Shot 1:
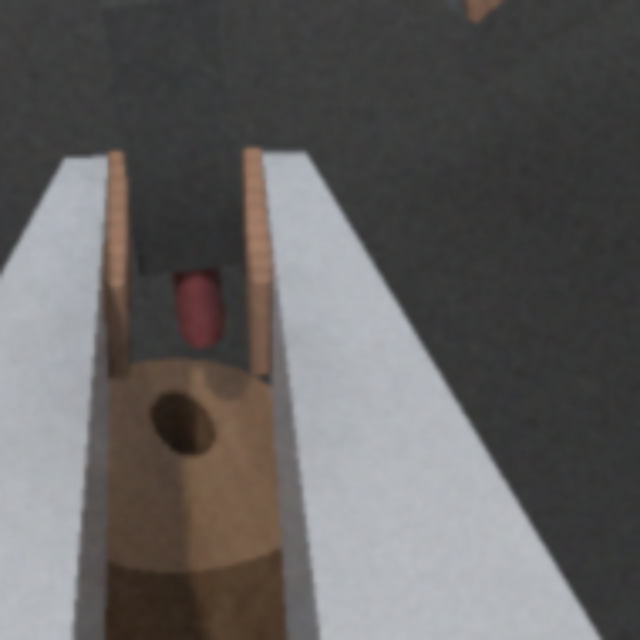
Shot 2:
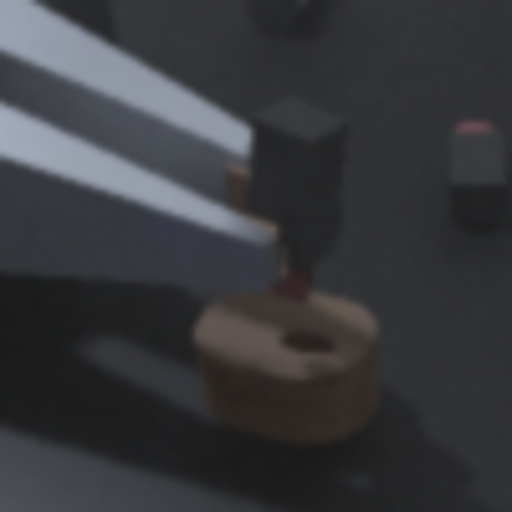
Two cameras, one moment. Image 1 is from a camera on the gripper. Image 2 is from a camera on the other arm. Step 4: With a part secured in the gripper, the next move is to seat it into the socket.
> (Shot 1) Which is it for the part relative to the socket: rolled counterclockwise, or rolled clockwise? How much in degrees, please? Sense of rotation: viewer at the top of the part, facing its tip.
13° clockwise
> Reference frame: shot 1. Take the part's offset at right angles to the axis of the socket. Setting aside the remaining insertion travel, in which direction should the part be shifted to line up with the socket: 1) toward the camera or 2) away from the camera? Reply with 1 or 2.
2
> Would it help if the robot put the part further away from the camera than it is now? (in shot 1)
Yes
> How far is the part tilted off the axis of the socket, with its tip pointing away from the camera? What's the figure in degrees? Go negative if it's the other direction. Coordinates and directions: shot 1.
-7
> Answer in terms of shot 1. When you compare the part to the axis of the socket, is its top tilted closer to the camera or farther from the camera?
Farther
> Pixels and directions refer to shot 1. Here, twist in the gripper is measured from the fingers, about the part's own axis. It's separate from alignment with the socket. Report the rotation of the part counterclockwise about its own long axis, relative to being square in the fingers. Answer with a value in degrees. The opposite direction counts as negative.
1
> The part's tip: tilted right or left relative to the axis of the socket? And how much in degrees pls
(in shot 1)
5° right
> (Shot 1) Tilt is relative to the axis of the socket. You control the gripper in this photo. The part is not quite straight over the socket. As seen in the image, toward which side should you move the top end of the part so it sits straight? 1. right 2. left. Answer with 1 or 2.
1
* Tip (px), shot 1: (202, 325)
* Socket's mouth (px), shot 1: (183, 421)
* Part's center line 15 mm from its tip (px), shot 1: (182, 170)
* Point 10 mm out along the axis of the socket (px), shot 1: (178, 331)
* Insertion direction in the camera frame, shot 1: [0.03, 0.88, 0.48]
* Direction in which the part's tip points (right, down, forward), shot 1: [0.12, 0.92, 0.38]
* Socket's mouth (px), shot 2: (306, 342)
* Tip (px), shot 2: (286, 290)
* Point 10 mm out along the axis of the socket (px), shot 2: (302, 294)
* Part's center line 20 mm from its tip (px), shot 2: (294, 186)
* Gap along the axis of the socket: 12 mm
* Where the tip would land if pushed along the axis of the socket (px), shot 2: (291, 345)
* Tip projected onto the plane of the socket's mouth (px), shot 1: (207, 431)
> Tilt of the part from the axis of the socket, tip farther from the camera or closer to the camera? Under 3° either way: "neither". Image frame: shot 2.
neither
